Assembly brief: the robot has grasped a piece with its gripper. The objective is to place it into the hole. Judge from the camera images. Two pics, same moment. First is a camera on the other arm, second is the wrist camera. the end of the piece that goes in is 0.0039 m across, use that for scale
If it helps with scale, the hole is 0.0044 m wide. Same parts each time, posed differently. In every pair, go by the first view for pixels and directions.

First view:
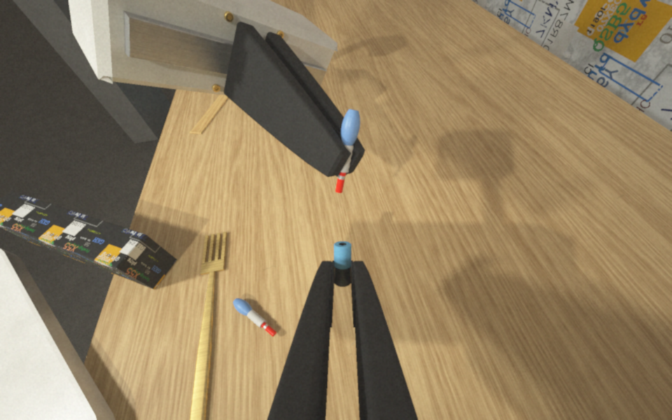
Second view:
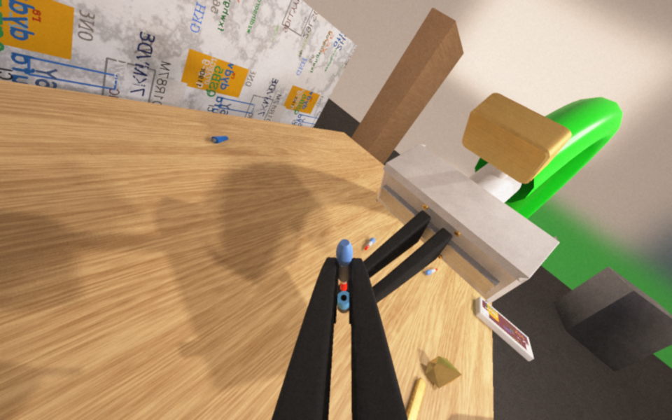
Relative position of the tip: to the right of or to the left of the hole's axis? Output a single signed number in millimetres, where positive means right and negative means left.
-2
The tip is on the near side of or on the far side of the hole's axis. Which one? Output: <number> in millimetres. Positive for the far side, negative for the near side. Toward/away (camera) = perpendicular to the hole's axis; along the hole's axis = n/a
2
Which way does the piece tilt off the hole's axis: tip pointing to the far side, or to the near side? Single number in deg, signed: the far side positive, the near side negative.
9
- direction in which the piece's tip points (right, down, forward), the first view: [-0.18, 0.90, 0.40]

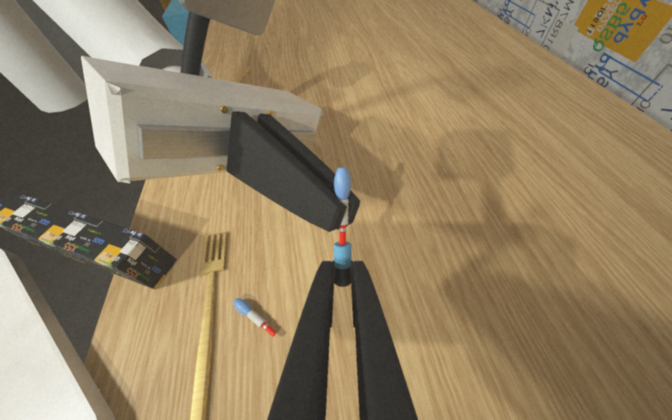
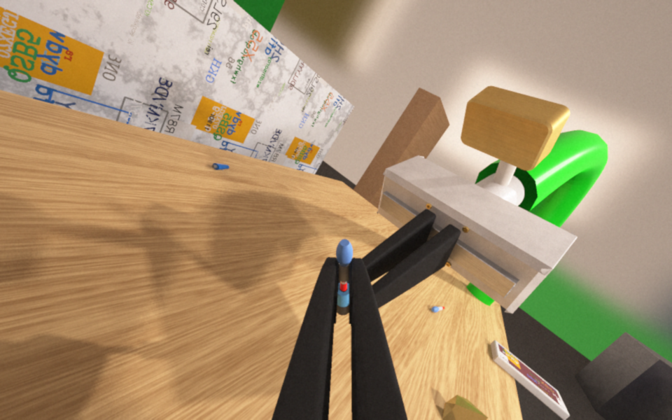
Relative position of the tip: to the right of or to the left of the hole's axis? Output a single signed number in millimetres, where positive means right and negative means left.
0
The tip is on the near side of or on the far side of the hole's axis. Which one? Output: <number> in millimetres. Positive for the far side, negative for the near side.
0
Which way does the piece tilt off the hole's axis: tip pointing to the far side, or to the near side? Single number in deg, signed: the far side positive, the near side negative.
0
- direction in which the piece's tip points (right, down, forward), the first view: [0.00, 0.97, 0.26]

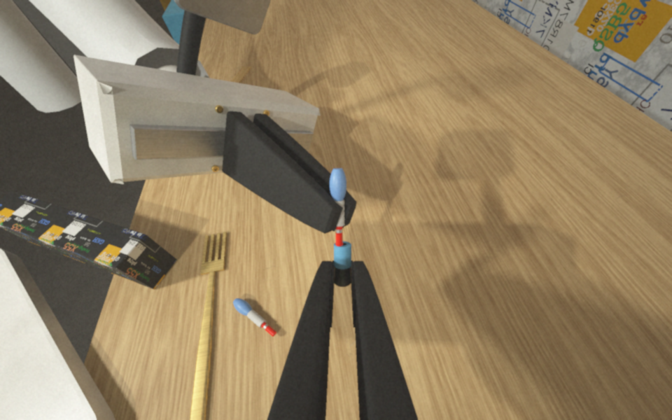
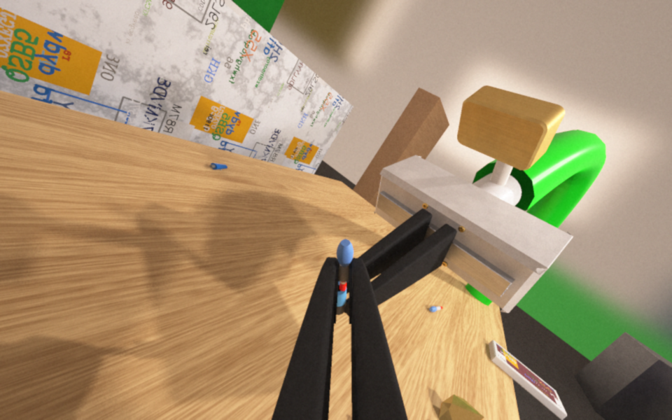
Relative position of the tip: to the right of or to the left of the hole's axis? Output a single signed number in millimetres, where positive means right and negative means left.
-2
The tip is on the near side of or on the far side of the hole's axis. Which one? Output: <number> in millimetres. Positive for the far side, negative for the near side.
-2
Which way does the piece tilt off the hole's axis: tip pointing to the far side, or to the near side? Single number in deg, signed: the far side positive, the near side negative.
1
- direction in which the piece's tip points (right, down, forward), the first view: [0.01, 0.96, 0.27]
